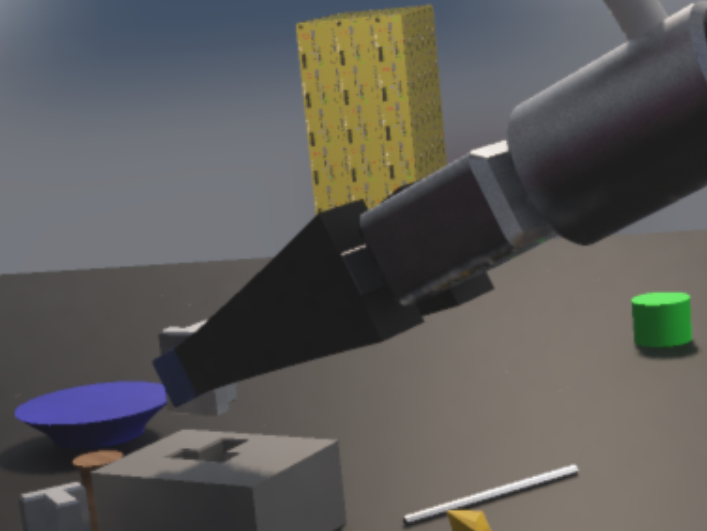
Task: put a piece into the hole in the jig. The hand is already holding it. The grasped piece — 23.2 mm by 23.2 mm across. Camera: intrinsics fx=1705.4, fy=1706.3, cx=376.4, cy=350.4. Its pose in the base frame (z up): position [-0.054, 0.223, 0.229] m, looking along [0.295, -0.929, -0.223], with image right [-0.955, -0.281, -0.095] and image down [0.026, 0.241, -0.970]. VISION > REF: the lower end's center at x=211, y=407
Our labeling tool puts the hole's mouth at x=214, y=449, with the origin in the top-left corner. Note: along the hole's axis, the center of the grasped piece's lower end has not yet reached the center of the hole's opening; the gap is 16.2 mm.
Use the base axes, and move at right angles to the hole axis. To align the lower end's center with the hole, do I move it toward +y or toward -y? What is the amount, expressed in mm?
+y, 0.4 mm
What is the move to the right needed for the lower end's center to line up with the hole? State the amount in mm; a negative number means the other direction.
-0.4
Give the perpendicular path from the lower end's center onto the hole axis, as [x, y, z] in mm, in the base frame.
[0.3, 0.4, 0.0]
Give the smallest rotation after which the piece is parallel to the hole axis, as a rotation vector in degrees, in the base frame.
[0, 0, 0]
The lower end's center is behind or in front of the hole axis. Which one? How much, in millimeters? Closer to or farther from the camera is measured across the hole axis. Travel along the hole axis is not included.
Unclear from this view: somewhere between 10.0 mm in front and 2.0 mm behind. I'd look again from closer, or from another side.
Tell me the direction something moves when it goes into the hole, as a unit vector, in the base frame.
[0.00, 0.00, -1.00]
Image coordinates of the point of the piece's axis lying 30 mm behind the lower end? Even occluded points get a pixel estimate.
x=201, y=331
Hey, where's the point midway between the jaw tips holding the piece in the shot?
x=195, y=370
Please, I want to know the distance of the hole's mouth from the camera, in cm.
65.5 cm
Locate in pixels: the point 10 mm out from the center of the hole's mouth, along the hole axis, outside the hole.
x=211, y=424
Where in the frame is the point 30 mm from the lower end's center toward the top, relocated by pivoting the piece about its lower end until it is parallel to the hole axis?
x=201, y=331
